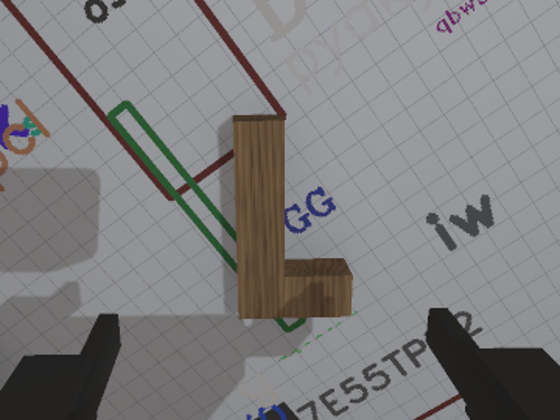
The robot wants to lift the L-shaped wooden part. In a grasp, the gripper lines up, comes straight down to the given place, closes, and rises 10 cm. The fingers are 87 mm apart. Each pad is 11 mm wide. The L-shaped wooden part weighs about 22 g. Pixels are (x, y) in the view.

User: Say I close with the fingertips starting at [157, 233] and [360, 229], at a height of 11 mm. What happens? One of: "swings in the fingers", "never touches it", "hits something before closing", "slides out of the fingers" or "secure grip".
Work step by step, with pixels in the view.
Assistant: Way in: clear.
The fingers overlap it by 5 mm from their tips.
Width at the pads: 19 mm
Once gripped, the pads press on it head-on.
Weight: about 22 g
Center of mass: [273, 236], 7 mm horizontally from the middle of where it's gripped
The pads can hold that.
Answer: secure grip
